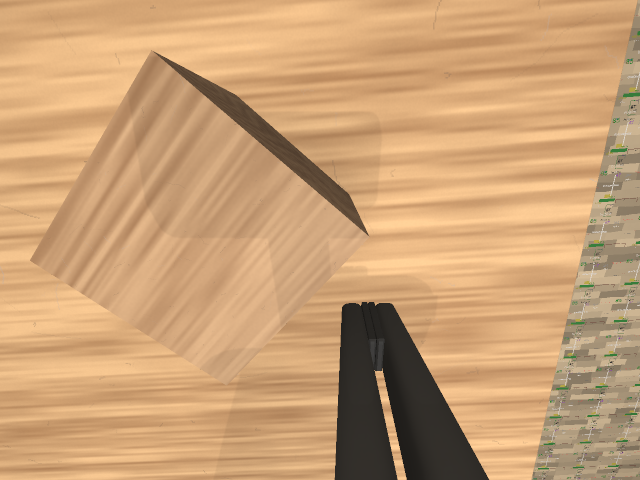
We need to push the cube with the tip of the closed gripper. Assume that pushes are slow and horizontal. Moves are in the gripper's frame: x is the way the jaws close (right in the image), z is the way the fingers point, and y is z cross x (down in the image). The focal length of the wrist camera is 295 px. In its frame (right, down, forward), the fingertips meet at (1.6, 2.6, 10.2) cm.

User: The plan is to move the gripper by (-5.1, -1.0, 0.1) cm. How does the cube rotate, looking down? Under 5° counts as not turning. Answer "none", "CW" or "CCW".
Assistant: CW

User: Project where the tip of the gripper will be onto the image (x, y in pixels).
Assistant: (216, 290)

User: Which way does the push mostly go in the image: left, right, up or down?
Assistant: left

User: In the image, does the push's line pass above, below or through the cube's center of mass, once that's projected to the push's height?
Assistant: Below it

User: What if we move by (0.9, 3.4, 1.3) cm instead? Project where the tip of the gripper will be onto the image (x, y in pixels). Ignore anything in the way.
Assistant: (380, 361)

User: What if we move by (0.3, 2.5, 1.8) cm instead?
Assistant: (365, 335)

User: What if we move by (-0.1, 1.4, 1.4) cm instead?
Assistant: (359, 324)

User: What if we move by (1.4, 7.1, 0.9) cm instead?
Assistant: (388, 427)
